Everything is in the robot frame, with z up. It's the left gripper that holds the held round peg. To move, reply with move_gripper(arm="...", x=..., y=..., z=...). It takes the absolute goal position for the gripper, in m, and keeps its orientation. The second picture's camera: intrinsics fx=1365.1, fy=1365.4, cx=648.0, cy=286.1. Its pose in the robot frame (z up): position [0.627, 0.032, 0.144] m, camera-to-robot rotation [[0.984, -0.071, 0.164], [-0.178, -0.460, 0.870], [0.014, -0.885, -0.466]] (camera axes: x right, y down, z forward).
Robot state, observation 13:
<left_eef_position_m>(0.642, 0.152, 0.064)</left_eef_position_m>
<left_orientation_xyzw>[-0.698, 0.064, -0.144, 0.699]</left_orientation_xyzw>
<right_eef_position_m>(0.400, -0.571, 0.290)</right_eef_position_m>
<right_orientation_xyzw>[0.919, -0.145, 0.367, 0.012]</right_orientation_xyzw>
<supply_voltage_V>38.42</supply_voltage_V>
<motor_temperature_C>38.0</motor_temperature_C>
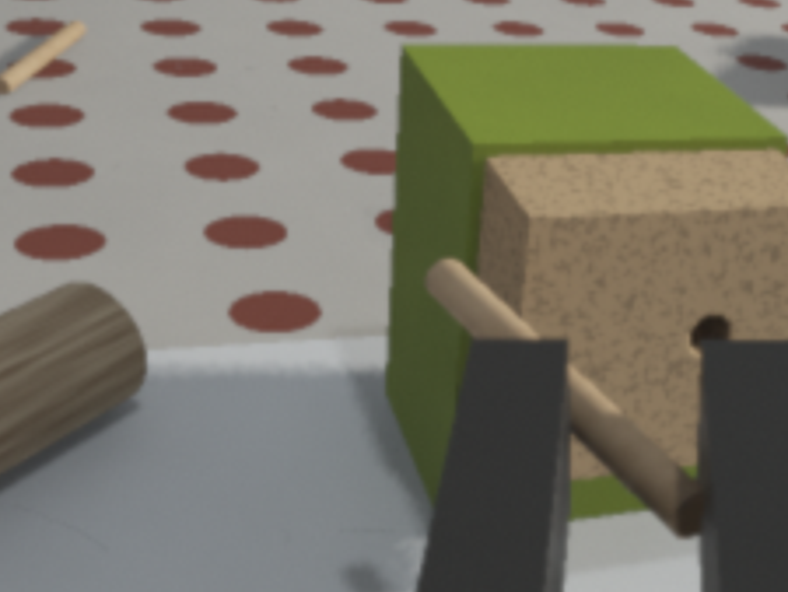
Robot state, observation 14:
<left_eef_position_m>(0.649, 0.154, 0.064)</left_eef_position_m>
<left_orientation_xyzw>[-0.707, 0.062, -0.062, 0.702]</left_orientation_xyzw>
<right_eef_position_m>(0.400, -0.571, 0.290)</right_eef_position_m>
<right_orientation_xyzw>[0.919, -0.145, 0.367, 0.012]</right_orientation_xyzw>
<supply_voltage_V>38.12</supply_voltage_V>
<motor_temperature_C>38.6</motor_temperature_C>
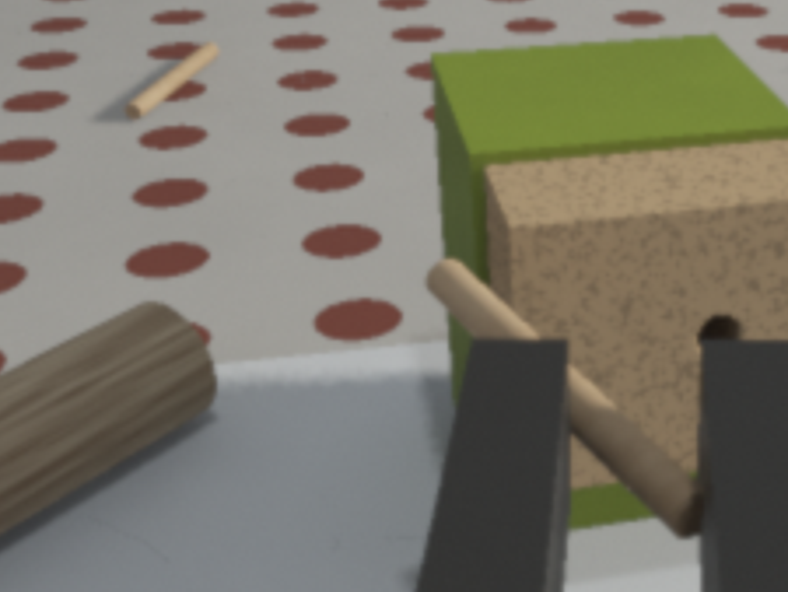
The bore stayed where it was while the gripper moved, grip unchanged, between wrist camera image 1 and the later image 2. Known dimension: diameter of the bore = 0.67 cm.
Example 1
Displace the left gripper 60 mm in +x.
move_gripper(arm="left", x=0.709, y=0.154, z=0.064)

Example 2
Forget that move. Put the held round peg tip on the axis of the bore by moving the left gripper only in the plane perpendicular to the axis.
move_gripper(arm="left", x=0.688, y=0.157, z=0.048)
